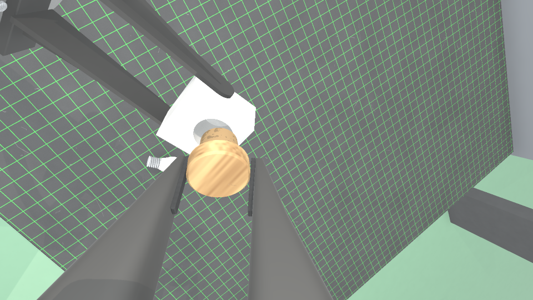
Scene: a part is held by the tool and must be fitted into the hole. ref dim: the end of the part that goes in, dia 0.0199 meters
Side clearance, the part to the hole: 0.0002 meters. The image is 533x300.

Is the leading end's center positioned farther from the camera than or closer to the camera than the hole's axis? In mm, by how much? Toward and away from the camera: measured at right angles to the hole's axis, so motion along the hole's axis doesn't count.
Farther, 0.6 mm
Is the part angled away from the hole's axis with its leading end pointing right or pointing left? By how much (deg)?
Left, 7°
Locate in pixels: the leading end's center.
(219, 142)
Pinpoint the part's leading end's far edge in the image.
(215, 156)
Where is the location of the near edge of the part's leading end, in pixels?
(222, 128)
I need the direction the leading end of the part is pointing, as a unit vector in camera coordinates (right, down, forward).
[-0.12, -0.62, 0.77]
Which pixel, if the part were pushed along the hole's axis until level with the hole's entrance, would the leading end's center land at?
(220, 138)
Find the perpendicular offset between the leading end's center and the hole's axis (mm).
3.6 mm
